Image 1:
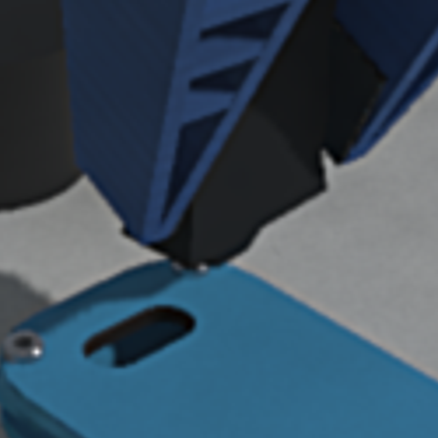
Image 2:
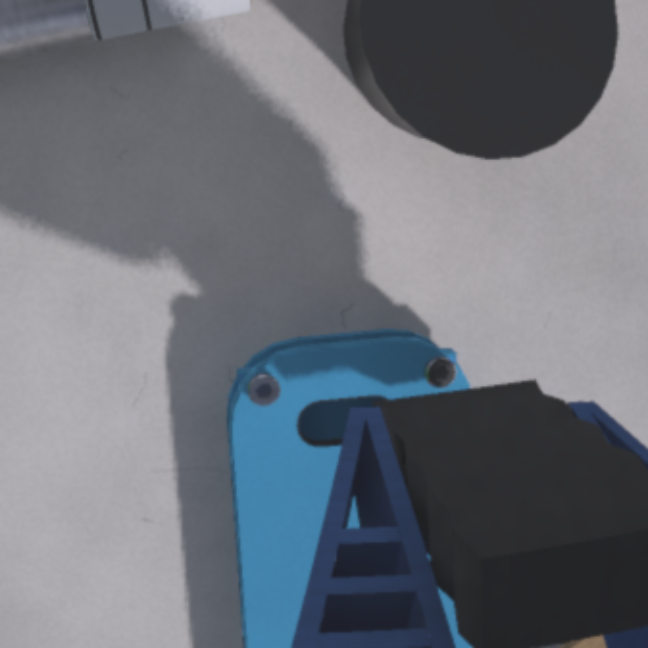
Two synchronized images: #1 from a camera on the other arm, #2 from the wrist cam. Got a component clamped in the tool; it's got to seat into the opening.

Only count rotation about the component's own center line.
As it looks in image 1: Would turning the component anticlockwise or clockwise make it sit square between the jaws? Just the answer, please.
Clockwise

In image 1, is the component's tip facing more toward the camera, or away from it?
Away

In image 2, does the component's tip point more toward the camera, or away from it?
Away
